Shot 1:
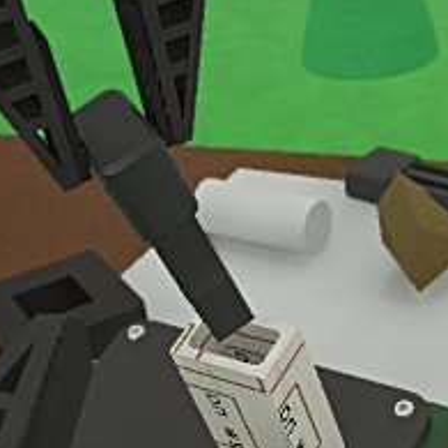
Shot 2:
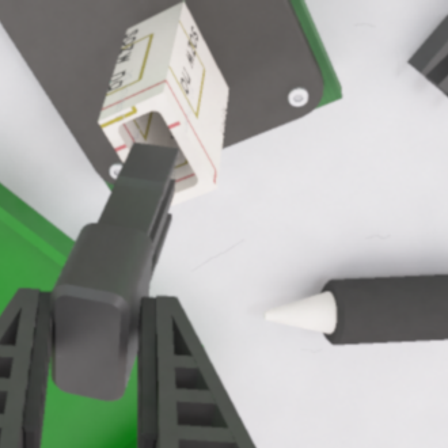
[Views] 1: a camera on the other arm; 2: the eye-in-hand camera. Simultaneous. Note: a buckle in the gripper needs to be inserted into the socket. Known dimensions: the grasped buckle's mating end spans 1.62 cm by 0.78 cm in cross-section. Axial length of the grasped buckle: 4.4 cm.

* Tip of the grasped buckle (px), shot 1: [220, 308]
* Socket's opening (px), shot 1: [233, 338]
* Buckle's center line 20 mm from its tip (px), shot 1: [172, 231]
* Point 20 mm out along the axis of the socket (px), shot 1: [199, 262]
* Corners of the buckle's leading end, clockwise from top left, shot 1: [185, 299], [221, 275], [255, 318], [218, 343]
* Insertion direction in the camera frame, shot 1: [0.25, 0.63, 0.73]
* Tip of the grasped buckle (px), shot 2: [153, 182]
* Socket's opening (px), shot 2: [158, 155]
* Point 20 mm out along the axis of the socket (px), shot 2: [144, 222]
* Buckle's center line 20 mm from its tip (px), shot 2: [126, 250]
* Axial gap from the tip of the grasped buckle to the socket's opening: 8.4 mm
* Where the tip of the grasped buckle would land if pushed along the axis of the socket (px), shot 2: [158, 156]
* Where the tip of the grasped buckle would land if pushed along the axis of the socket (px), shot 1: [233, 339]

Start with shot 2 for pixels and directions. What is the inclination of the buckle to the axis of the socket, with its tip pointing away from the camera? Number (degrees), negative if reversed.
1

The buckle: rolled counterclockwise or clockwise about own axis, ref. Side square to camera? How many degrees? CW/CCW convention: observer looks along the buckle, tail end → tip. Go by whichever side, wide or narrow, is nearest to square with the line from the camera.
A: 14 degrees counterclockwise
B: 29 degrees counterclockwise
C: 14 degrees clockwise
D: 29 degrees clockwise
A

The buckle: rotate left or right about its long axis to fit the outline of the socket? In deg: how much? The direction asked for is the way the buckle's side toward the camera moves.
31 degrees left

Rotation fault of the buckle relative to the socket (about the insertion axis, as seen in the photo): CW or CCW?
CW
